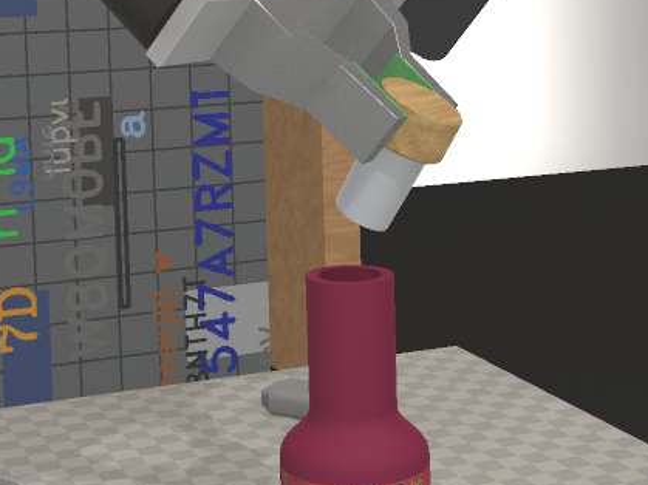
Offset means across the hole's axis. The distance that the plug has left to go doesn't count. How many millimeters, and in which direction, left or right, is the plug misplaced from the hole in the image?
3.9 mm, right
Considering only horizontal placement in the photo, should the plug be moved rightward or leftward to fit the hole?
It should be moved leftward.
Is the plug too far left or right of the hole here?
right
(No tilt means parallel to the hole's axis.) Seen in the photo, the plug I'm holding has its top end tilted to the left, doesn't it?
No
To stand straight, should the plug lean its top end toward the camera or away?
away
